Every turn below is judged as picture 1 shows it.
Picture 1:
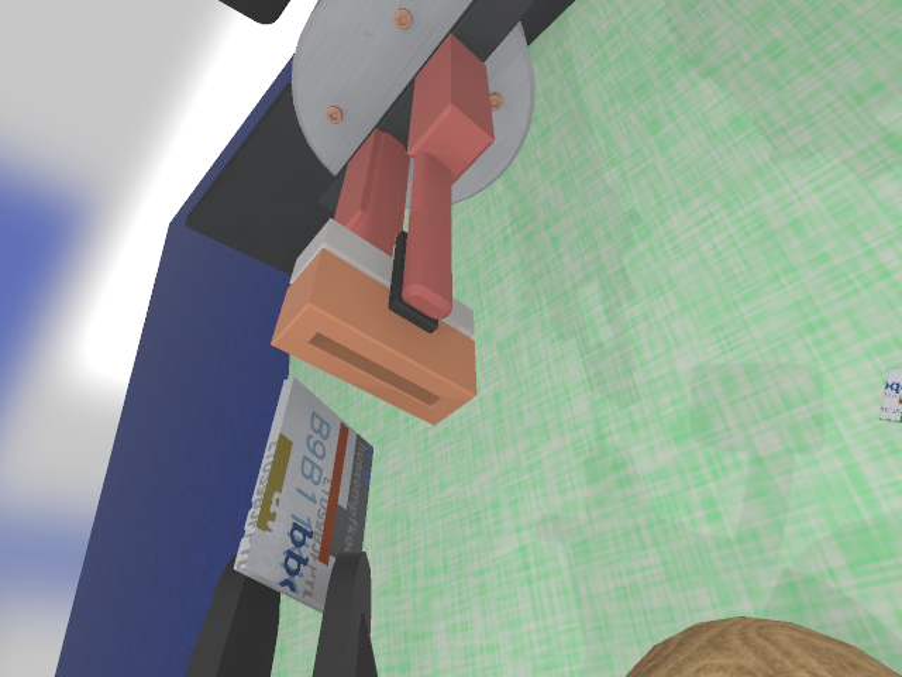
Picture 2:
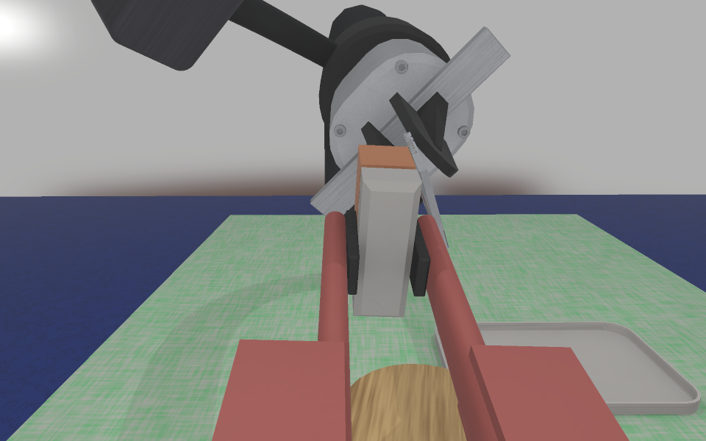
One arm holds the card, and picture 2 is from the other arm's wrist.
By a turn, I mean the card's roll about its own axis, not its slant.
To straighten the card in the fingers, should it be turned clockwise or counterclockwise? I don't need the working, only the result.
clockwise
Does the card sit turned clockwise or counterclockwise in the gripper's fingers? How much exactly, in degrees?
counterclockwise, 28°
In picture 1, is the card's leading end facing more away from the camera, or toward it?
away
